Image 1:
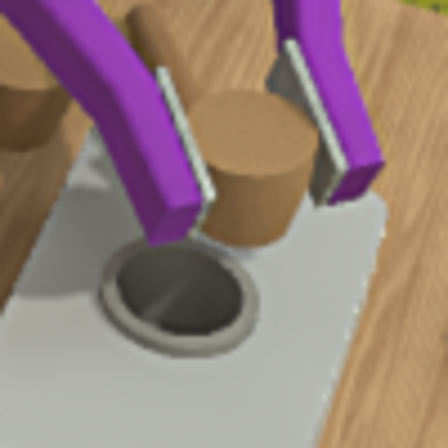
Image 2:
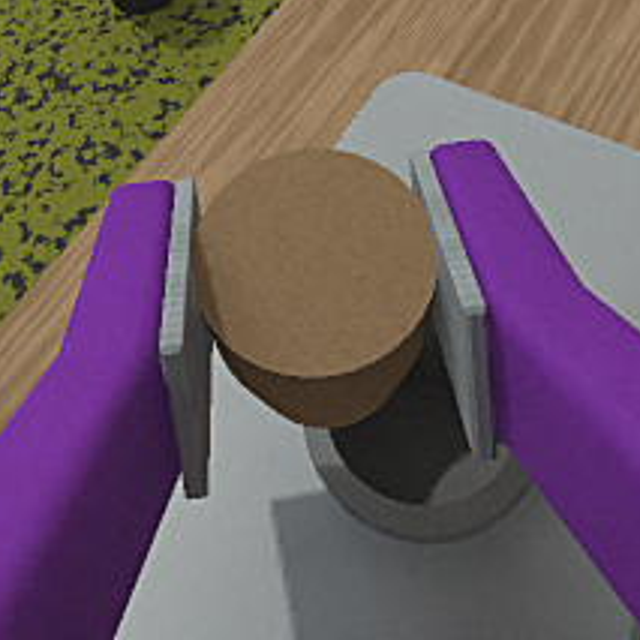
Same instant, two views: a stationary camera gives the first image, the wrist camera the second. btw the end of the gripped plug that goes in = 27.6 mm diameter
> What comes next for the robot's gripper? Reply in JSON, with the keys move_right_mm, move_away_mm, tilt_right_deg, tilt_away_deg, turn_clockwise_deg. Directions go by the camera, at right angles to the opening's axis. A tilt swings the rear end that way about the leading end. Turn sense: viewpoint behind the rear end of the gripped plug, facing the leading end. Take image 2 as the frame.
{"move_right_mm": 11.7, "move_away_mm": -0.3, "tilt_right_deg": -4, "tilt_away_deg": 3, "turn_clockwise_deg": 0}
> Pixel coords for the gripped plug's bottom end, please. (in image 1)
(241, 216)
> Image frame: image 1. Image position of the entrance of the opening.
(180, 290)
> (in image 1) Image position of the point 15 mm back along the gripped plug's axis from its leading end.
(246, 164)
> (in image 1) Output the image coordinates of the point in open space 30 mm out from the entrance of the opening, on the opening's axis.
(201, 190)
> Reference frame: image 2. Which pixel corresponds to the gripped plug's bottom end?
(324, 345)
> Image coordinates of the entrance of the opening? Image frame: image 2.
(420, 399)
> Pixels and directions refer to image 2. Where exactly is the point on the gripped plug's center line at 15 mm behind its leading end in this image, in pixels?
(317, 290)
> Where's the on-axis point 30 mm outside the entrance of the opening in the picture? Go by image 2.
(403, 288)
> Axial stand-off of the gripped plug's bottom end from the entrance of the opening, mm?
19.8 mm
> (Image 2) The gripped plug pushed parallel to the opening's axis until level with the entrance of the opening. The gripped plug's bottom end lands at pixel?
(342, 413)
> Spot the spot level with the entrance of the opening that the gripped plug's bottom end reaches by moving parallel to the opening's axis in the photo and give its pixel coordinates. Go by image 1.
(227, 281)
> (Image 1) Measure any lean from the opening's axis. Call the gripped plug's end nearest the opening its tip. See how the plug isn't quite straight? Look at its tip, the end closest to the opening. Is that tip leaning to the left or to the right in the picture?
Right
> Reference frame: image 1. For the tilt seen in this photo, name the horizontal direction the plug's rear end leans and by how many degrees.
Left, 5.2°
